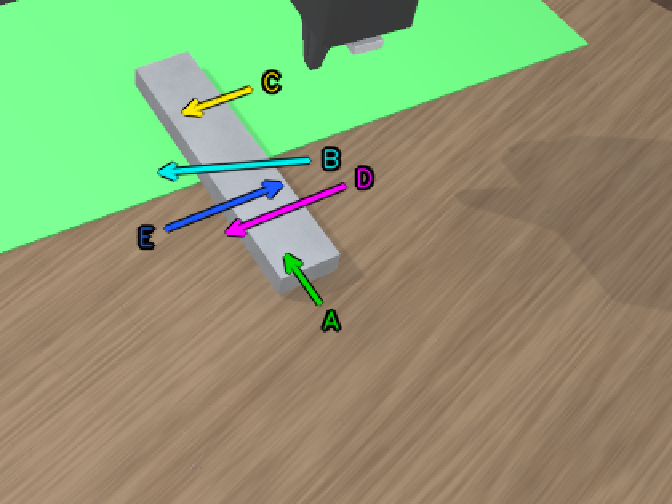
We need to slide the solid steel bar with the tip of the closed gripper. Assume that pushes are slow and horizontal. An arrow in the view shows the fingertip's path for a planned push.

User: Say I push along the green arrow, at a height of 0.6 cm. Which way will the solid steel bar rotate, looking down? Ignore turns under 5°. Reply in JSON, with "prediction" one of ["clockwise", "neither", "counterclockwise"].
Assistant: {"prediction": "neither"}
